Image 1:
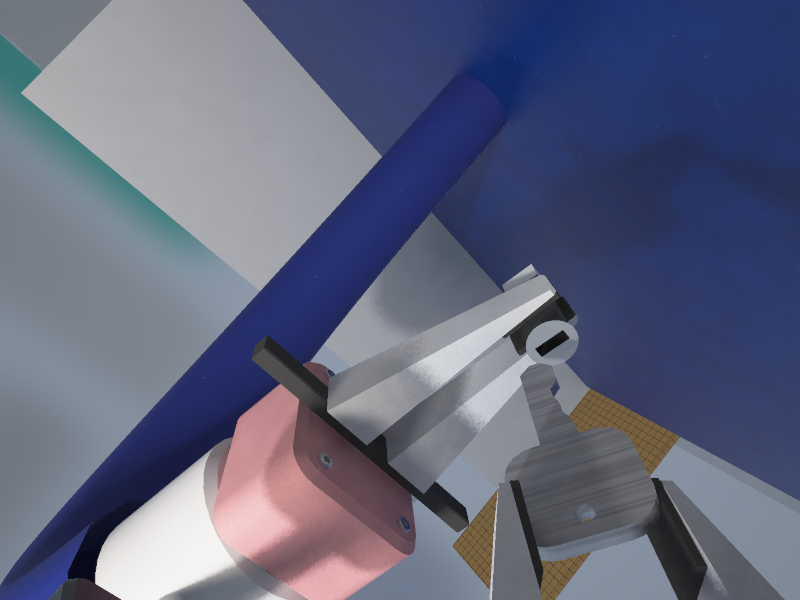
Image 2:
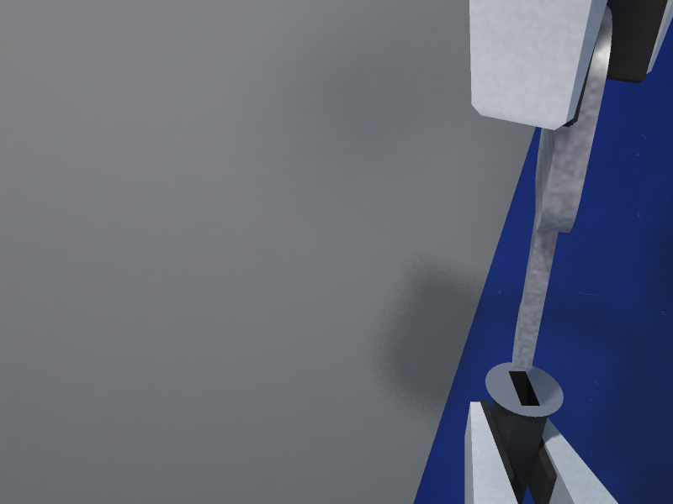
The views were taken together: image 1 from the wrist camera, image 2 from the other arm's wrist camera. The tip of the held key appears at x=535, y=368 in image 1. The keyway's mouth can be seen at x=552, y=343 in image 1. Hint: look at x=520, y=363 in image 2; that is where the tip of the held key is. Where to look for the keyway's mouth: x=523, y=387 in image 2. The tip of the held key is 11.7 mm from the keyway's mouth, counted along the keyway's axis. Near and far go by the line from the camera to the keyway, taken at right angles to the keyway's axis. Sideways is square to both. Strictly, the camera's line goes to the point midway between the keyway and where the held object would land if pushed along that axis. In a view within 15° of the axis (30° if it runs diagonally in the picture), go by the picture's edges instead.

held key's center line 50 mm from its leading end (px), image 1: x=585, y=512
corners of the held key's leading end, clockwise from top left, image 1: x=529, y=366, x=538, y=362, x=541, y=371, x=532, y=374
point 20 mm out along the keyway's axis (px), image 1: x=572, y=385
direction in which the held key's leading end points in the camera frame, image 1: [0.01, -0.43, 0.90]
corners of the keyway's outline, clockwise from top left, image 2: x=508, y=371, x=525, y=371, x=540, y=406, x=521, y=405
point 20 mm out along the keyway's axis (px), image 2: x=544, y=304
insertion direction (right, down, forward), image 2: [0.00, 0.86, 0.50]
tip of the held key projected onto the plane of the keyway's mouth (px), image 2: x=509, y=410
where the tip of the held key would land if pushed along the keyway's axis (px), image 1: x=525, y=345

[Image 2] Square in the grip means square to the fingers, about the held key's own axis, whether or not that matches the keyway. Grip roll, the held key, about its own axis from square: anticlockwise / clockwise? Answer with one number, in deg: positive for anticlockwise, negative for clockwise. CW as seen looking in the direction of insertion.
23.5

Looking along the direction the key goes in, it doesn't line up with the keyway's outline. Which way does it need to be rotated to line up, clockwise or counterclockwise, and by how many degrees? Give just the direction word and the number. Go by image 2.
counterclockwise 16.7

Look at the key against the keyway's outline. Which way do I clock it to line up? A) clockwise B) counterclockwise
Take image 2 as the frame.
B

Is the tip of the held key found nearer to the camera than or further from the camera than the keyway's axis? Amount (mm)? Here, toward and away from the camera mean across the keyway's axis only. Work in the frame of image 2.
nearer, 7.1 mm

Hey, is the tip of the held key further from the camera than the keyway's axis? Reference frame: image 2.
no

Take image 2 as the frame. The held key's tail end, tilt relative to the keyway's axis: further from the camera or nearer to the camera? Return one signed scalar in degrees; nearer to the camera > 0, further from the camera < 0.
2.2

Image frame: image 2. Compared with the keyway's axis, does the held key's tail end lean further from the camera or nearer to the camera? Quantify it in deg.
nearer, 2.2 deg

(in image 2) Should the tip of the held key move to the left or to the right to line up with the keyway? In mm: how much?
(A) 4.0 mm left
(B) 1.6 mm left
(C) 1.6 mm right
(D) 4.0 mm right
C

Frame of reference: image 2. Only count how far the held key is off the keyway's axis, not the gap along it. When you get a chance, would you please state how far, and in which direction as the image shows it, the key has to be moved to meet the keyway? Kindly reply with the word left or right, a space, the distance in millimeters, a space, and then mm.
right 1.6 mm

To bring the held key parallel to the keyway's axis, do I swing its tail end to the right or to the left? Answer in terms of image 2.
right
